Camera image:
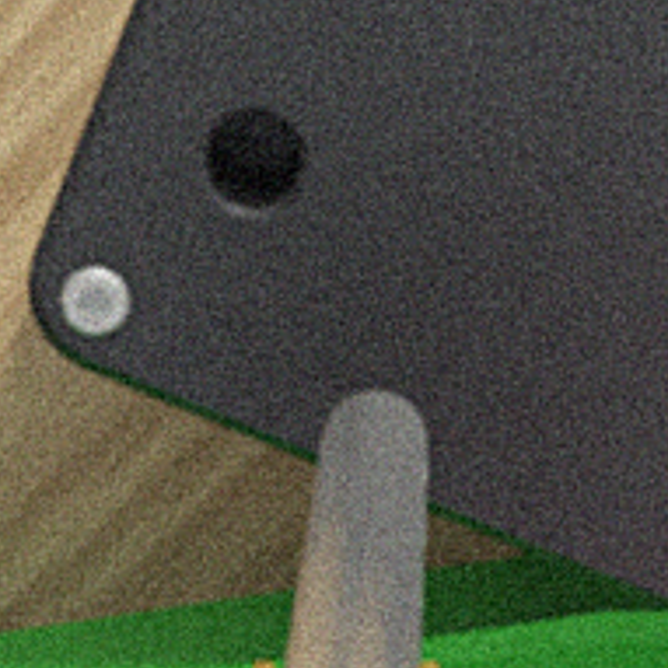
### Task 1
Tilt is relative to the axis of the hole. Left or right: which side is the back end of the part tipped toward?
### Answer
Left
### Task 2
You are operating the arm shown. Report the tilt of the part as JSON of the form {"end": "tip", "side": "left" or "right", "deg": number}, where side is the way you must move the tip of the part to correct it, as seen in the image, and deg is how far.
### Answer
{"end": "tip", "side": "left", "deg": 1.6}
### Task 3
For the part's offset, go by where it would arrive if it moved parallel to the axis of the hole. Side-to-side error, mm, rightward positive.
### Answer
8.4 mm
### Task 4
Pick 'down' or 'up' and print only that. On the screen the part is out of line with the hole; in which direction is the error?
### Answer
down
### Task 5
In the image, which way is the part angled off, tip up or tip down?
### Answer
Tip down
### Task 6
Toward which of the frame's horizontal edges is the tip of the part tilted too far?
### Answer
Toward the bottom edge
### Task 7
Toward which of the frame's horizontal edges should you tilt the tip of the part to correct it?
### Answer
Toward the top edge
